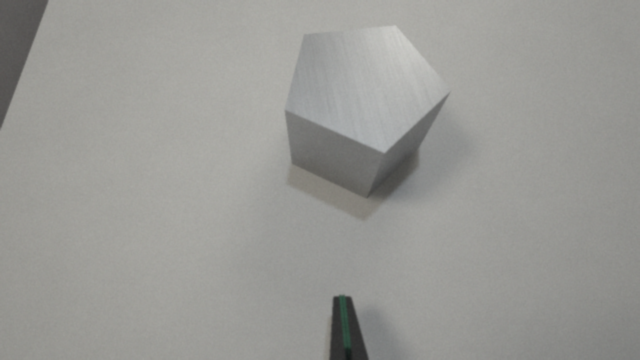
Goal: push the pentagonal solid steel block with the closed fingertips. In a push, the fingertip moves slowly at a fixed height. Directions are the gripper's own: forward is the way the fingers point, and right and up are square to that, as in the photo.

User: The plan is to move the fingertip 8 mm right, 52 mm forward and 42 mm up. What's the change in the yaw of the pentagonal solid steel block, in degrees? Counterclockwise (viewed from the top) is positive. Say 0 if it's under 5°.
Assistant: 0
